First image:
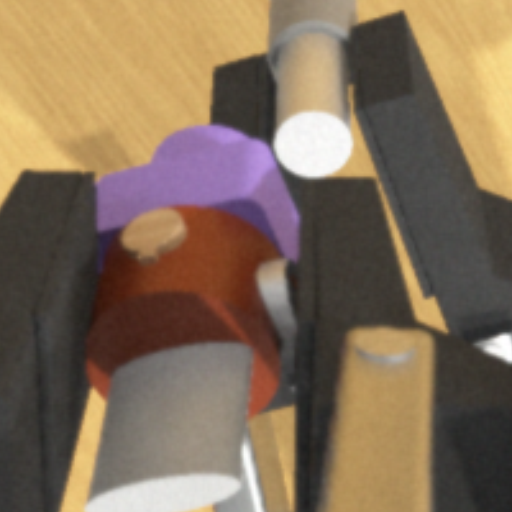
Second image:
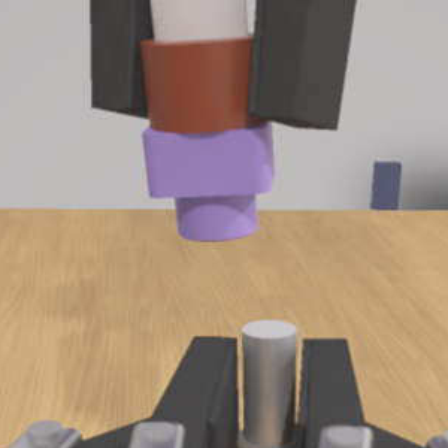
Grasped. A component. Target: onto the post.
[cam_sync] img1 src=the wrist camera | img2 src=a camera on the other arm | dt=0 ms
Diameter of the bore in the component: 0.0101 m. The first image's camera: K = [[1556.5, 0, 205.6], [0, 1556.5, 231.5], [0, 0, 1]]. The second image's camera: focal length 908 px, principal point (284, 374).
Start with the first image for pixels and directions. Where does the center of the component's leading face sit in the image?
(210, 173)
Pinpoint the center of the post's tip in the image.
(313, 144)
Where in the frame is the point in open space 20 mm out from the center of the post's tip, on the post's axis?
(313, 240)
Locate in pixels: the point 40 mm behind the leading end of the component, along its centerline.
(171, 428)
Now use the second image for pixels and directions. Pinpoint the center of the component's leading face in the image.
(218, 231)
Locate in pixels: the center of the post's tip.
(269, 329)
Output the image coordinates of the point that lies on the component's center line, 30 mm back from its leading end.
(202, 48)
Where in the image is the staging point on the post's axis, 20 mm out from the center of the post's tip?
(268, 212)
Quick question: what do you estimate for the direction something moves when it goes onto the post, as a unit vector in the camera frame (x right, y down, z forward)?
[0.00, 0.93, 0.38]
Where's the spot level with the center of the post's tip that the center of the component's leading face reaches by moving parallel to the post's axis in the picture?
(220, 311)
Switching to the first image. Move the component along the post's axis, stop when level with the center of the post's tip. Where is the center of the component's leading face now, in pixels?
(216, 106)
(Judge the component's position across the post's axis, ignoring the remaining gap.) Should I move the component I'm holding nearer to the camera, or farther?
I should move it farther.
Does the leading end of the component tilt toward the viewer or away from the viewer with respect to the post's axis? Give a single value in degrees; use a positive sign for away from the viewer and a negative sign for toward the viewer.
-3
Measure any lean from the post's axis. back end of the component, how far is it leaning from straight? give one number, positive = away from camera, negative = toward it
+3°
